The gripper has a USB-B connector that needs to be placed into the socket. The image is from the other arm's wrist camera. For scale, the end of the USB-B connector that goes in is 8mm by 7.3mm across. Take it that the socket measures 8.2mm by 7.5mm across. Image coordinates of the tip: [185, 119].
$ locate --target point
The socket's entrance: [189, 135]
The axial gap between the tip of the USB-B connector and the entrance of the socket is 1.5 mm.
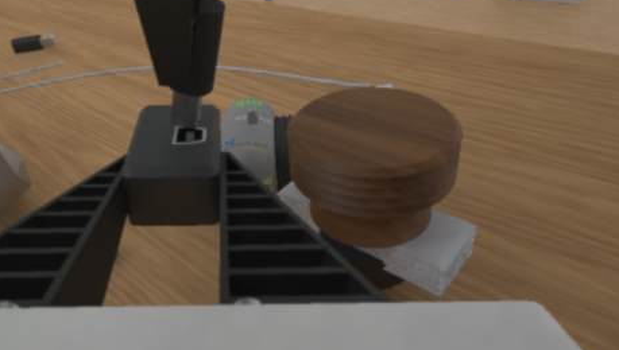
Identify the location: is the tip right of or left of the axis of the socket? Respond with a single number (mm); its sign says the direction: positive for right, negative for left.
-0.9

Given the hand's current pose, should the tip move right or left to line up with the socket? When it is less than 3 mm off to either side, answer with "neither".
neither

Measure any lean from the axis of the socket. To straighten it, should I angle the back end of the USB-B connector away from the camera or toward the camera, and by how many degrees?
Away from the camera, 9.3 degrees

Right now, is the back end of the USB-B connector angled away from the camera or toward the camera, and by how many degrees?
Toward the camera, 9.3 degrees

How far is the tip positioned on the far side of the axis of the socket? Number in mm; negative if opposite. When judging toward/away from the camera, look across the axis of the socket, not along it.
6.4

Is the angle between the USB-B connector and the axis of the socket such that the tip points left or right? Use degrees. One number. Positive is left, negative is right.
8.0

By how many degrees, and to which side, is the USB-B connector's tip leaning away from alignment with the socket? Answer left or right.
8.0 degrees, left

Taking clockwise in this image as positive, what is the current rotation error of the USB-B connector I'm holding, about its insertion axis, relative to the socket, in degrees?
+9.8°

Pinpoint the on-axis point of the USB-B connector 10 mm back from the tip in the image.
[188, 91]

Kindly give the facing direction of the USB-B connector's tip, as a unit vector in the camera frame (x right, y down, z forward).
[-0.14, 0.75, 0.65]

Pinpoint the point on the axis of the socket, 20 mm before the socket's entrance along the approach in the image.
[185, 69]

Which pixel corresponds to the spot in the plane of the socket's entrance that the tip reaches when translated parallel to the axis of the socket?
[186, 124]

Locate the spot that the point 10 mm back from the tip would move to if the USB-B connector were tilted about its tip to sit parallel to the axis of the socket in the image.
[183, 88]

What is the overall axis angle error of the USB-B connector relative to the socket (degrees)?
12.3°
